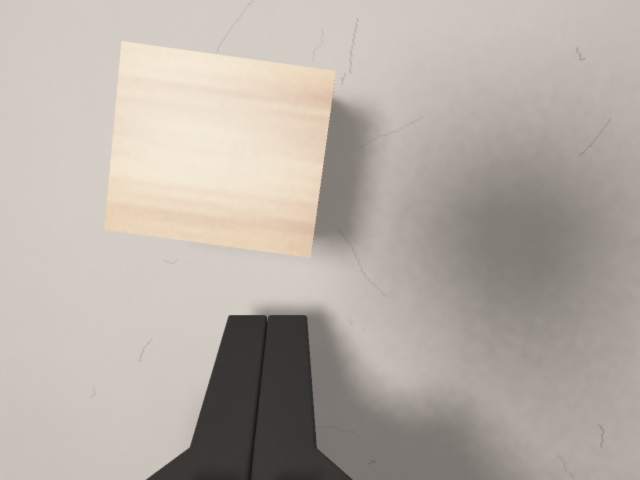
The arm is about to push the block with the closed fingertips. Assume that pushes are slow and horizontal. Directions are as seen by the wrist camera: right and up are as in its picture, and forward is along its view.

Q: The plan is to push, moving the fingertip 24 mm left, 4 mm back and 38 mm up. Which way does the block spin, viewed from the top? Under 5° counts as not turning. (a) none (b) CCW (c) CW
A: c

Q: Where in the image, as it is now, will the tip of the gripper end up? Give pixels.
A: (139, 159)

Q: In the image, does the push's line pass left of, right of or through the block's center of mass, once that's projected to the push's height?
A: Left of it
